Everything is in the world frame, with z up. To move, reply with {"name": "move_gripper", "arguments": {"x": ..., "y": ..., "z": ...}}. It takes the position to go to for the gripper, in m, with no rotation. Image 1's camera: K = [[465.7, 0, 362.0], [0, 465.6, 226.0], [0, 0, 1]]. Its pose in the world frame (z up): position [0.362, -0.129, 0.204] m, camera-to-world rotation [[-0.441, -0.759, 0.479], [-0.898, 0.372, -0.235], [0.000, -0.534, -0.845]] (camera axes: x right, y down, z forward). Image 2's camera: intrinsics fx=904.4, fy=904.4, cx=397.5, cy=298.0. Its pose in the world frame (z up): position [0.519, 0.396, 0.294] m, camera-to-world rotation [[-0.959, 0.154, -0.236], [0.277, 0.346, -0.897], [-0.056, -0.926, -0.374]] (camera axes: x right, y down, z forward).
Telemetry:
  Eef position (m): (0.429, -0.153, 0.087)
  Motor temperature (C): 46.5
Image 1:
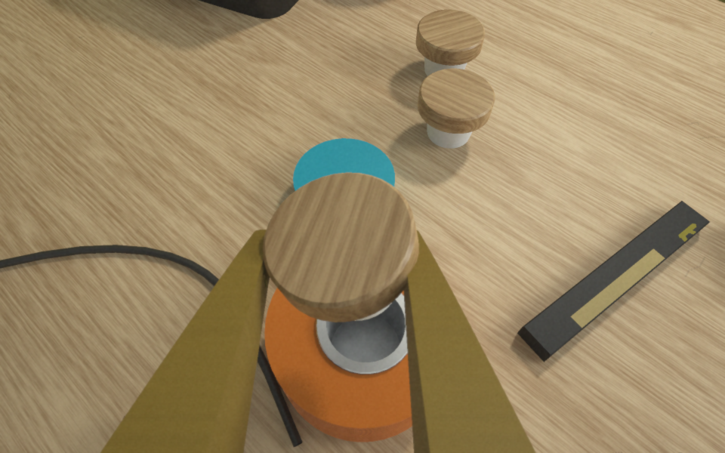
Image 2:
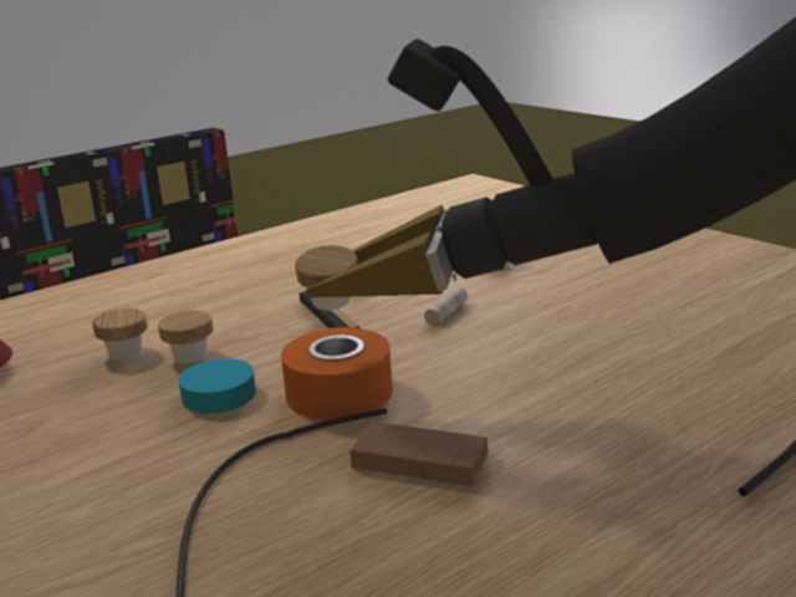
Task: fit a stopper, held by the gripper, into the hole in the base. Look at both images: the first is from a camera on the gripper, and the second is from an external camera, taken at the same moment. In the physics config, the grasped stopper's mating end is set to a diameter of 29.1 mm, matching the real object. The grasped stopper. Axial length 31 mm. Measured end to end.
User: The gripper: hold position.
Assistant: {"name": "move_gripper", "arguments": {"x": 0.429, "y": -0.153, "z": 0.087}}
